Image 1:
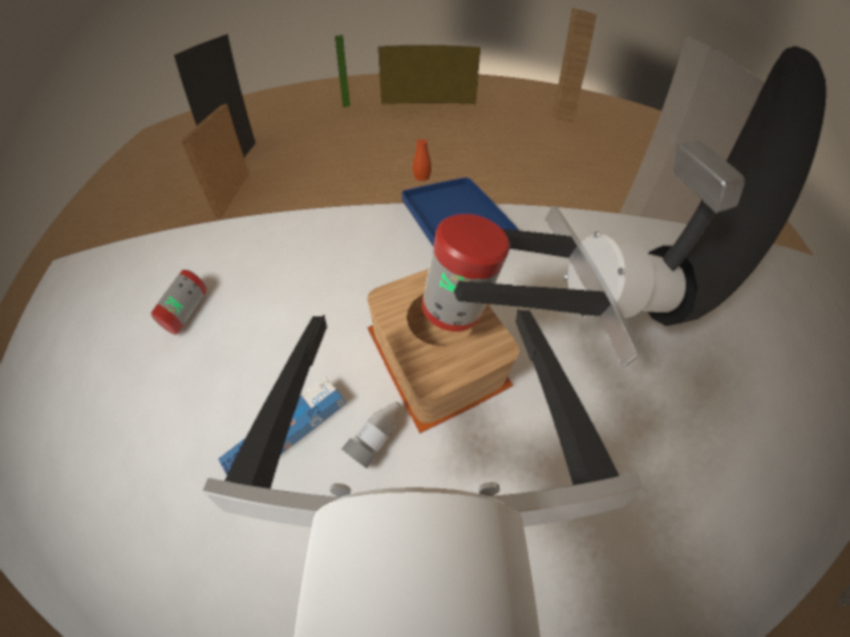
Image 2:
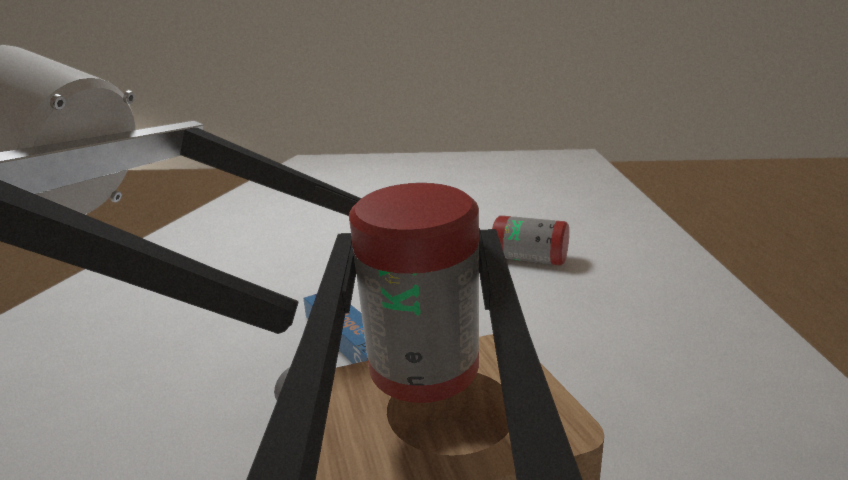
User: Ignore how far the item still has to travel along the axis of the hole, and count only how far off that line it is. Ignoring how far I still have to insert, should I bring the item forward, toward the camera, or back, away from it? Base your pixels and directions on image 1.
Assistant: I should bring it back.
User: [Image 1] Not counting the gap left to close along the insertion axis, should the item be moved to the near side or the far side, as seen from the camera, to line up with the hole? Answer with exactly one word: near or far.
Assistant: far
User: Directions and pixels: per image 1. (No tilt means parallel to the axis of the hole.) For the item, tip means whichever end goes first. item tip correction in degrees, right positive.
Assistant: 7.0
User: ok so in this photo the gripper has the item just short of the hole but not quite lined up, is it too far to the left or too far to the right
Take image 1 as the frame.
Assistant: too far to the right
